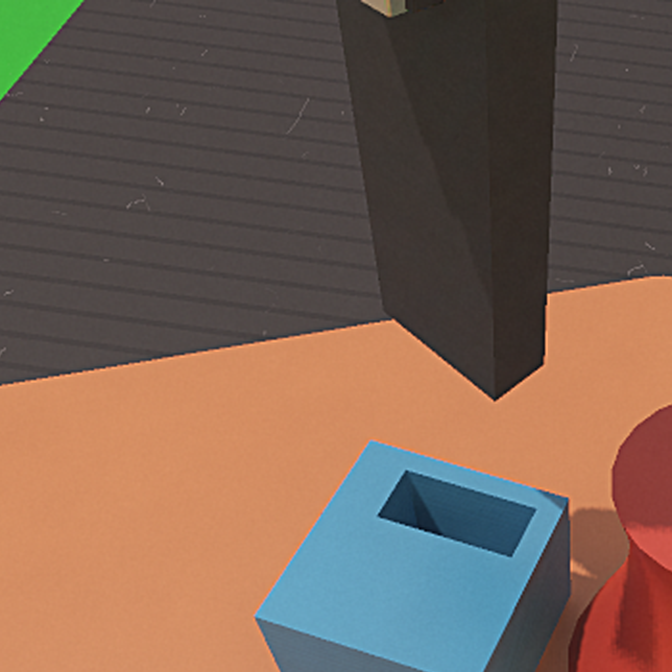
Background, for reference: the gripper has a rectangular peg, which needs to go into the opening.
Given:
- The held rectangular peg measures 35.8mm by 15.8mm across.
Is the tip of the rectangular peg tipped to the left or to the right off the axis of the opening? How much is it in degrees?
2° left

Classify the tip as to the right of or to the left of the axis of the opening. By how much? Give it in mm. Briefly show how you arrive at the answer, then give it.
Tip at (463, 337), opening at (457, 512)
Gap along the axis ≈ 43.6 mm
Pushed straight in, it lands at (480, 470)
Its miss has a component of 28.3 px to the right
Scale that way ≈ 3.86 px/mm
Offset = 28.3 / 3.86 = 7.3 mm
Answer: 7.3 mm right

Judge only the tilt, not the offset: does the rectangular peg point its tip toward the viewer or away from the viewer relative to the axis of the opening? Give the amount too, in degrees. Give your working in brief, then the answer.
Tip at (463, 337)
50 mm back along its center line: (451, 140)
If it were straight, that would be at (437, 121)
The difference has a component of 18.2 px toward the viewer
At about 3.14 px/mm, that's 18.2 / 3.14 = 5.8 mm
Its back end leans asin(5.8 / 50) = 7° that way, so its tip points away from the viewer
Answer: 7° away

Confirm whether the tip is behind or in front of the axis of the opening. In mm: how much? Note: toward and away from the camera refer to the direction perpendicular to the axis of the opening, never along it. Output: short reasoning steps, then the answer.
Tip at (463, 337), opening at (457, 512)
Gap along the axis ≈ 43.6 mm
Pushed straight in, it lands at (480, 470)
Its miss has a component of 39.0 px away from the viewer
Scale that way ≈ 2.89 px/mm
Offset = 39.0 / 2.89 = 13.5 mm
Answer: 13.5 mm behind

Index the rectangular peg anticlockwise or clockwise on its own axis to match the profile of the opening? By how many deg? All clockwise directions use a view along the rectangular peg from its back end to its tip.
22° anticlockwise

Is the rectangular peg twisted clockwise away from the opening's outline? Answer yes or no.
Yes

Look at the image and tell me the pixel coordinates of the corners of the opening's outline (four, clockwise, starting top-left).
(405, 469), (537, 508), (511, 557), (376, 516)

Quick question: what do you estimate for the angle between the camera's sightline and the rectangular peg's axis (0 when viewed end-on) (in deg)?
44
